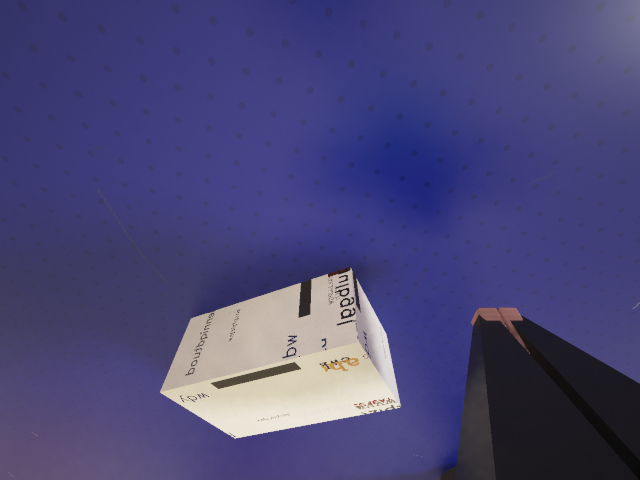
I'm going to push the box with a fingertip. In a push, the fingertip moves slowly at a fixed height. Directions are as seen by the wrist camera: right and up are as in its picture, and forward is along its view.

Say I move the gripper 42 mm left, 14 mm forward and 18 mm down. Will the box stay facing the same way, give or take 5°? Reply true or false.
true
